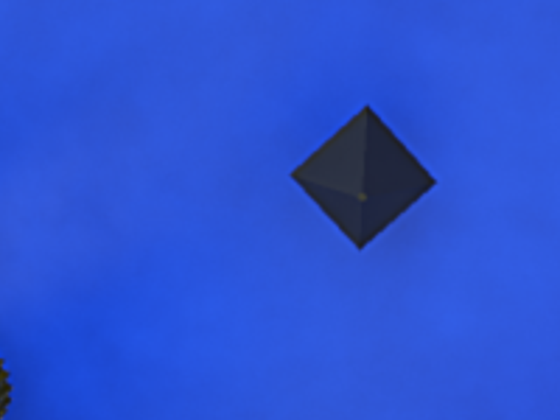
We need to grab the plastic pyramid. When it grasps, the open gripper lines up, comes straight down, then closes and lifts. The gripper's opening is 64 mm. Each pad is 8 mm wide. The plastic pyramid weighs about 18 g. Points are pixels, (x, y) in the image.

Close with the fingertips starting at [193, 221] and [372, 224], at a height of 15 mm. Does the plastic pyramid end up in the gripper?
No.
